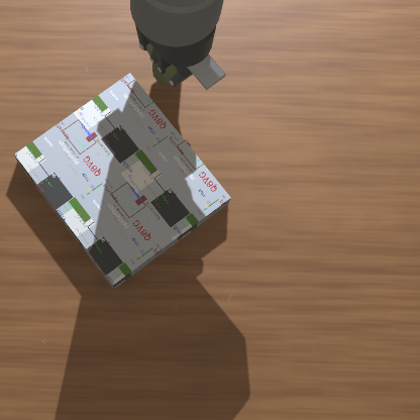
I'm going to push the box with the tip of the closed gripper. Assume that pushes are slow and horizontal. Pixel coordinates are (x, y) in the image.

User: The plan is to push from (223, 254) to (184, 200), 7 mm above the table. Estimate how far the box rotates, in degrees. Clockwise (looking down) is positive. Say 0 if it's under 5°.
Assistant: -7
